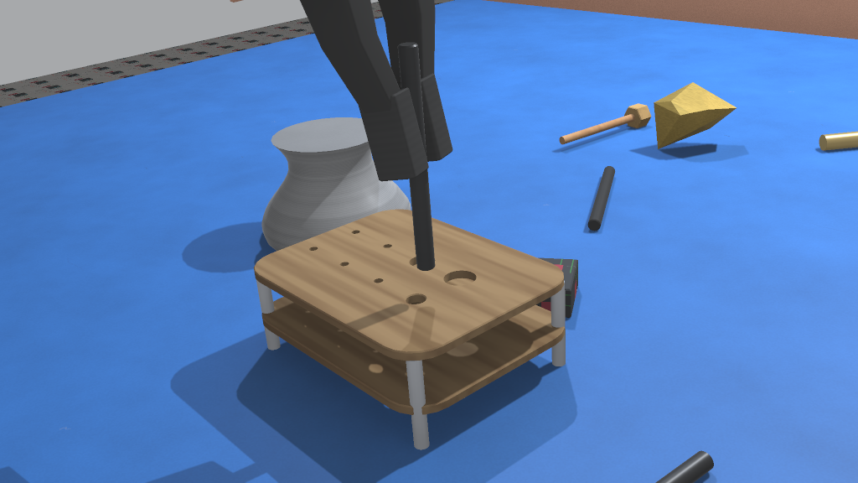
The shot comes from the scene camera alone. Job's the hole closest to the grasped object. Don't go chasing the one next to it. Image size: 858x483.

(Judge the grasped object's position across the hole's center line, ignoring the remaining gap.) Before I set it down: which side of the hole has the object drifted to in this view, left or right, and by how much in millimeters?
Right, 4.5 millimeters
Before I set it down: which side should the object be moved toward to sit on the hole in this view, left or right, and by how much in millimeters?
Left, 4.5 millimeters
